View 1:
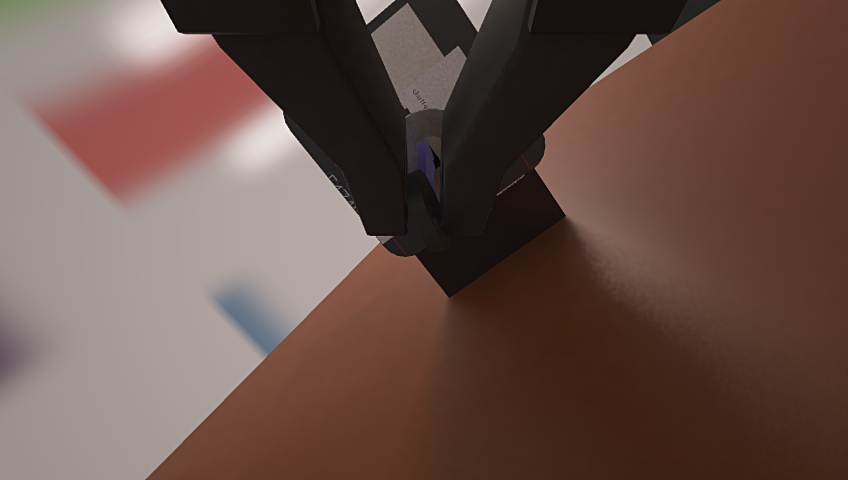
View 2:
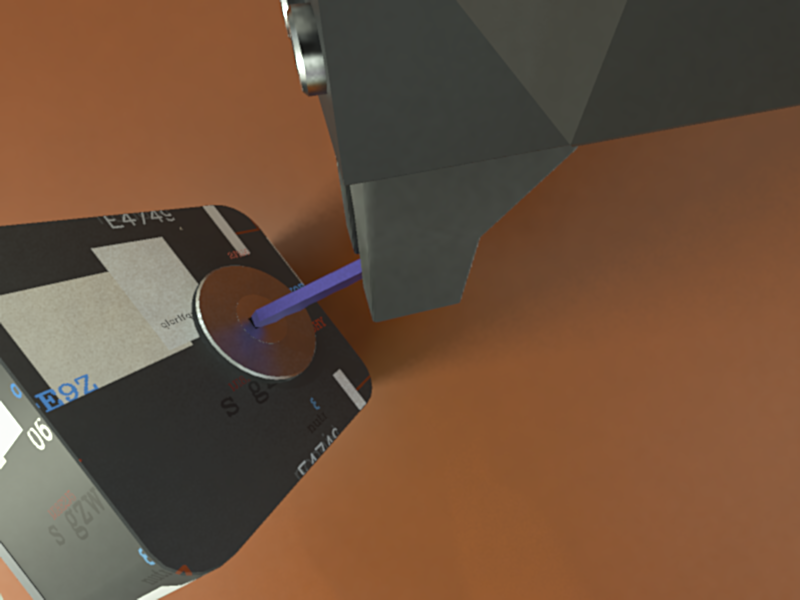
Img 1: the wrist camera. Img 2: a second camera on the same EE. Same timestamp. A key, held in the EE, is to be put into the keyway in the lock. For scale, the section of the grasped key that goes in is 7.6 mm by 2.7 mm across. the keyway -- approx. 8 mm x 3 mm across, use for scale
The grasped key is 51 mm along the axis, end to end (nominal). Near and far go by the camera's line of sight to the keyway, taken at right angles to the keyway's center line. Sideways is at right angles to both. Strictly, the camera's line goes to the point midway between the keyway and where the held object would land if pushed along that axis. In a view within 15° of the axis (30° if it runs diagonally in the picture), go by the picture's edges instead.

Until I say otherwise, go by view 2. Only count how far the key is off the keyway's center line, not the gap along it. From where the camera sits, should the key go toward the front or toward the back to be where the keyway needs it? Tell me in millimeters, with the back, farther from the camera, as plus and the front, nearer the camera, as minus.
+3.1 mm
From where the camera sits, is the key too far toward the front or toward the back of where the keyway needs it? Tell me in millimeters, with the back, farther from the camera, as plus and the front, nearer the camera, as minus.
-3.1 mm
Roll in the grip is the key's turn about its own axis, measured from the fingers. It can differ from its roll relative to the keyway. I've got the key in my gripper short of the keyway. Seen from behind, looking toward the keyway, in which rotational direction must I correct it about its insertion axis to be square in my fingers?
Clockwise
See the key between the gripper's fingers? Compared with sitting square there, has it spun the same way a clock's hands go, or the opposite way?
It has spun the opposite way to a clock's hands, by 24°.
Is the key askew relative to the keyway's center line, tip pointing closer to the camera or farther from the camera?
Closer
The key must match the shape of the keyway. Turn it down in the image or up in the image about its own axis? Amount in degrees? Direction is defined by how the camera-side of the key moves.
Down, 13°
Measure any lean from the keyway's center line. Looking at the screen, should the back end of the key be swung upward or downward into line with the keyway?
upward
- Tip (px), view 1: (426, 149)
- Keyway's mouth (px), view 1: (432, 157)
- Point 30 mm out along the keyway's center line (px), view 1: (436, 158)
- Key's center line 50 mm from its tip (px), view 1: (428, 229)
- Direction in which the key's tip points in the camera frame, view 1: [0.00, -0.56, 0.83]
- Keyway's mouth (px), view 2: (262, 318)
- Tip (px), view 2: (256, 321)
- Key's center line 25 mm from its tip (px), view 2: (350, 275)
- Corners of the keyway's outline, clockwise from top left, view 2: (247, 318), (269, 308), (277, 318), (255, 329)
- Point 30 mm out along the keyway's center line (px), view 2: (343, 241)
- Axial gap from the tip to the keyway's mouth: 0.7 mm
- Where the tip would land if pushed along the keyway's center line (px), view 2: (254, 323)
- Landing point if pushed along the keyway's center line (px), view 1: (426, 149)
